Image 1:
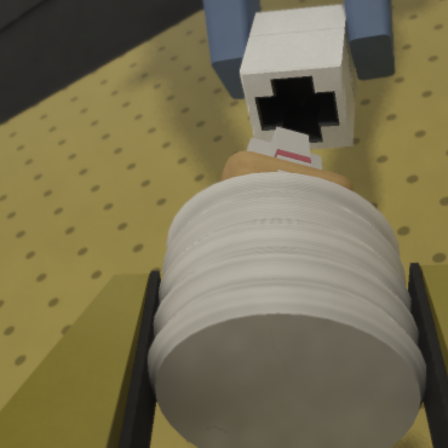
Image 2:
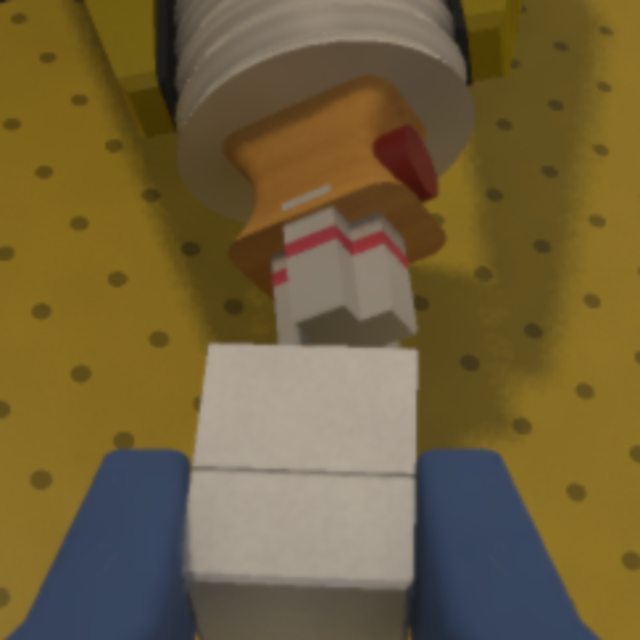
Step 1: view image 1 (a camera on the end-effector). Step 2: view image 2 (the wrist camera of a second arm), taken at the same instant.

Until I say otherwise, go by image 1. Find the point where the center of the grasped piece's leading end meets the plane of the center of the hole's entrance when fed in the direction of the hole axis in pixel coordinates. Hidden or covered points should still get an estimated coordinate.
[286, 127]

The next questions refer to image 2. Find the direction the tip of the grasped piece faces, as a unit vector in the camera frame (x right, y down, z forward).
[0.08, 0.86, -0.51]

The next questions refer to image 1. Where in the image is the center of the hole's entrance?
[297, 111]

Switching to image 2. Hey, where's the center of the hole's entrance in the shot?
[316, 401]

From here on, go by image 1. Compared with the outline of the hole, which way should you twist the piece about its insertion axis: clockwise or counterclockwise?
Twist it counterclockwise.

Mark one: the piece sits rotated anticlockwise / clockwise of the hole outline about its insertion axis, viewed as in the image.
clockwise

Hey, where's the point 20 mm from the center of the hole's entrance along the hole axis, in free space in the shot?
[286, 178]

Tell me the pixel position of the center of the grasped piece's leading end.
[281, 159]

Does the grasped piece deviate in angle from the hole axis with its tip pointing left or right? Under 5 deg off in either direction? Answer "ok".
left

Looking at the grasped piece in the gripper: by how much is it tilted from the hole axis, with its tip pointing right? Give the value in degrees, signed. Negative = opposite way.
-6

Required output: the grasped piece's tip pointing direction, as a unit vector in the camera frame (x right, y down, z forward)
[-0.01, -0.54, 0.84]

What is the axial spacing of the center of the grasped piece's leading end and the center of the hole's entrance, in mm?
10.0

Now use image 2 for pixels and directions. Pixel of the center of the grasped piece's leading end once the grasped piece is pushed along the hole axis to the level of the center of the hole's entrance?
[343, 422]

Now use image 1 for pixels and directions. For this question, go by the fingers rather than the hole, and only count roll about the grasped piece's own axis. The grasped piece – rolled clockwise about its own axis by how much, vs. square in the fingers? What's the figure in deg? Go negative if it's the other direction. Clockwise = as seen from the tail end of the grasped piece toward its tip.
20

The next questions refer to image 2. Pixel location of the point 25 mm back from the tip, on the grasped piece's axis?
[327, 160]

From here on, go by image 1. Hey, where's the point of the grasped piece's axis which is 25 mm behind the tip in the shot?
[283, 245]

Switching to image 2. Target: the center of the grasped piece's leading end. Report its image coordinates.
[348, 342]

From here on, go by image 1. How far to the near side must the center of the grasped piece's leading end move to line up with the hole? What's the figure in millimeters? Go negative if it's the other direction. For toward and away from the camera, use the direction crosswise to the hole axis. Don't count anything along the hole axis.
4.1

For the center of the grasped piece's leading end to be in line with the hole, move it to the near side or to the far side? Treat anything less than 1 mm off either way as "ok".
near side

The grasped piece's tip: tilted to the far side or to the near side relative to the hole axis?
far side

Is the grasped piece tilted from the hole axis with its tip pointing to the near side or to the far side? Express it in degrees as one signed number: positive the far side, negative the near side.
7
